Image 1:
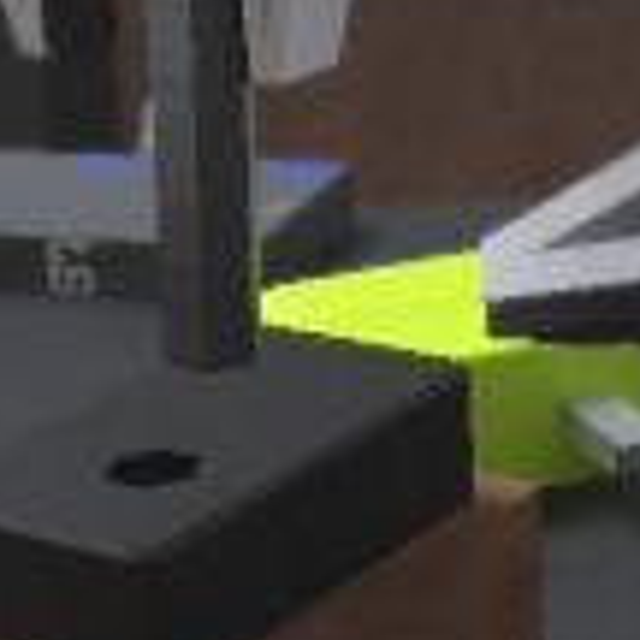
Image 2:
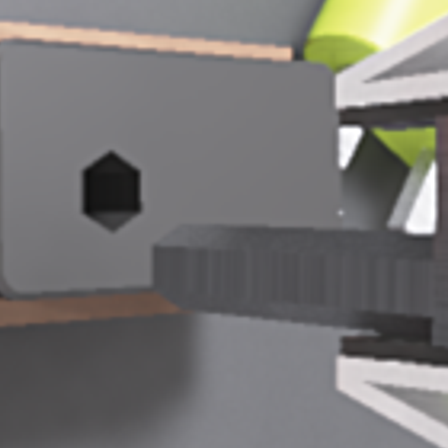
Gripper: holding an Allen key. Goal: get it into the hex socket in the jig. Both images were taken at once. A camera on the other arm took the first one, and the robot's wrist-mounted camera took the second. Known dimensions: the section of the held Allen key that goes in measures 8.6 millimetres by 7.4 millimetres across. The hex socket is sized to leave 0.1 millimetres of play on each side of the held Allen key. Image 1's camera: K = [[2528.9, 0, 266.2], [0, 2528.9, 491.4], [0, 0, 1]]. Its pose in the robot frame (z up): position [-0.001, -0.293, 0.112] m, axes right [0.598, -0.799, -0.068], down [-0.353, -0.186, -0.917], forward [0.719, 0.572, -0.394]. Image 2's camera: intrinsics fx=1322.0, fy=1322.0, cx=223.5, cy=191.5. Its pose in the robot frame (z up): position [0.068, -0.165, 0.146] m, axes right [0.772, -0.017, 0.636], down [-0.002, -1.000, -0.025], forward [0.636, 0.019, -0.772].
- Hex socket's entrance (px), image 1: (152, 468)
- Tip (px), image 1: (213, 356)
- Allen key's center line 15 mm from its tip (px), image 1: (206, 178)
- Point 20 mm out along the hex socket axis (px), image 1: (131, 243)
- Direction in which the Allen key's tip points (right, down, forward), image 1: [0.03, 0.92, 0.39]
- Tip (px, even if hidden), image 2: (178, 266)
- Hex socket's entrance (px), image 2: (111, 191)
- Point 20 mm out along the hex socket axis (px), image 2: (232, 186)
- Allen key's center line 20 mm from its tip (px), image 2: (321, 277)
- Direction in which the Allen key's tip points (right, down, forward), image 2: [-0.65, 0.00, 0.76]
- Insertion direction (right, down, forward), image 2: [-0.64, 0.03, 0.77]
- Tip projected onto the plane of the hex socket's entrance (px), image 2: (112, 264)
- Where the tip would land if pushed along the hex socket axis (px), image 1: (224, 485)

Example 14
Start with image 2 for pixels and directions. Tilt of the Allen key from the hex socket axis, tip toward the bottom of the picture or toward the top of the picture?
Up

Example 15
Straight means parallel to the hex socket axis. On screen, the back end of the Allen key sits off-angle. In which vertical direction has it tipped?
Down

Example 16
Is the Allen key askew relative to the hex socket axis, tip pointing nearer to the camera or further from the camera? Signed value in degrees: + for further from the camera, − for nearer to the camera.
-1

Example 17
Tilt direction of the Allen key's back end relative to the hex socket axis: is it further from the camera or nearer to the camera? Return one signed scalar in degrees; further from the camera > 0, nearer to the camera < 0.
1

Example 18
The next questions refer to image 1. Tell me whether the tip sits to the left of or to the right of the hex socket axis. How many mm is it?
Right, 5.9 mm

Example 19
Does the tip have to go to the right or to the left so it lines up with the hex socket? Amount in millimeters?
Left, 5.9 mm
